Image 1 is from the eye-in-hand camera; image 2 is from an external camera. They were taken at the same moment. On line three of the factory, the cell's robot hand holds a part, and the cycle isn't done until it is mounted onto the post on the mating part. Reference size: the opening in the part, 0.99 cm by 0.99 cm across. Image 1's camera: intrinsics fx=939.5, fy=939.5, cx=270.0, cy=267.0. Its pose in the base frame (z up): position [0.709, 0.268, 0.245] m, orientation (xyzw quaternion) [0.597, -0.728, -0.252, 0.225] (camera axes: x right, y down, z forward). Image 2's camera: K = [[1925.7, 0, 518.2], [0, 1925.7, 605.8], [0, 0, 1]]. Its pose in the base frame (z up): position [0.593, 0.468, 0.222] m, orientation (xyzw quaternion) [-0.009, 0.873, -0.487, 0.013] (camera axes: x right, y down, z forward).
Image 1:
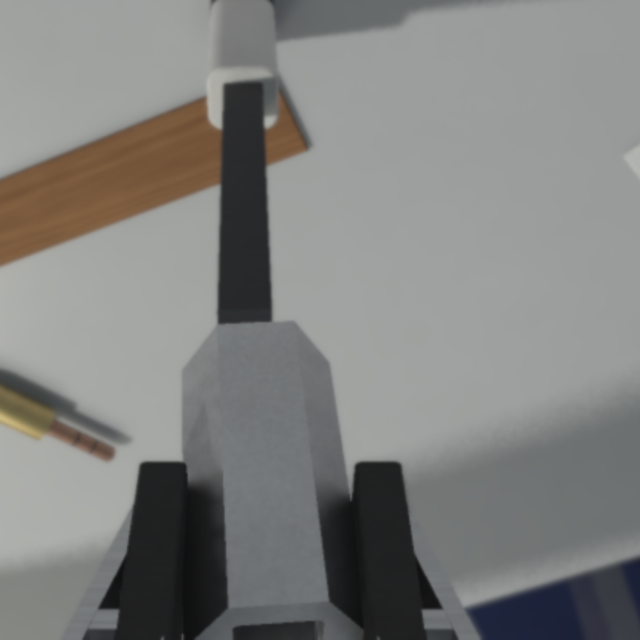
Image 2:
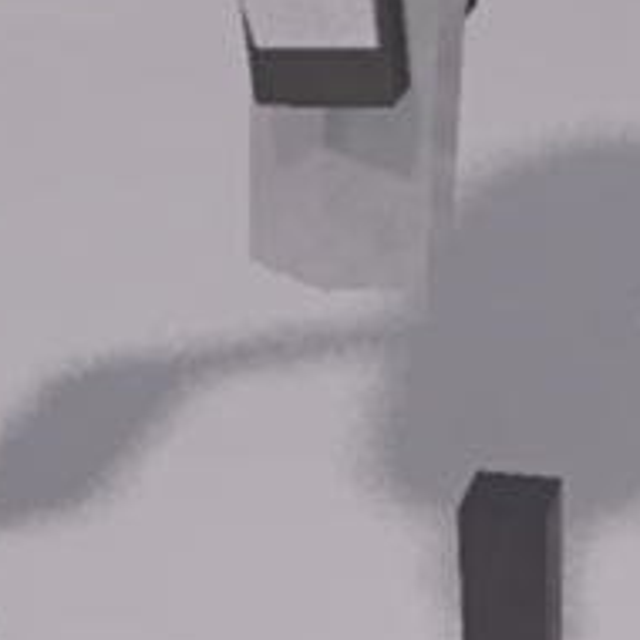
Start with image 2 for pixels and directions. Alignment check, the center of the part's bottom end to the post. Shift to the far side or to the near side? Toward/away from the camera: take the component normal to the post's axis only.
Near side
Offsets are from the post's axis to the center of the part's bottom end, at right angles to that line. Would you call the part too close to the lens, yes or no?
No
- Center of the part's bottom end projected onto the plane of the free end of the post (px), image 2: x=365, y=473
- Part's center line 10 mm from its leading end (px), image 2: x=354, y=159
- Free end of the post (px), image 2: x=510, y=494
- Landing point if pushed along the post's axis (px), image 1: x=253, y=256
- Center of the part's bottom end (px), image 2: x=352, y=257
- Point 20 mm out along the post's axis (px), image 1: x=246, y=418
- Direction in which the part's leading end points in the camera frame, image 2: [-0.07, 0.86, 0.50]
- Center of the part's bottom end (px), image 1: x=256, y=364
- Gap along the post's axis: 24.5 mm
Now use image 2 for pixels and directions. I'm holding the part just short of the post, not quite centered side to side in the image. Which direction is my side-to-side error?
Leftward.
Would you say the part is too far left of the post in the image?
Yes
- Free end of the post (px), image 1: x=245, y=330
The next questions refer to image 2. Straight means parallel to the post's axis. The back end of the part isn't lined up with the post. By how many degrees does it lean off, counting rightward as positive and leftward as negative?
+5°
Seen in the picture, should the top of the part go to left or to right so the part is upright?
left
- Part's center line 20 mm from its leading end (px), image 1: x=265, y=486
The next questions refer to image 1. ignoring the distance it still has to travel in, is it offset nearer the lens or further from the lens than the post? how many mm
nearer the lens, 16.3 mm
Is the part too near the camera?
Yes
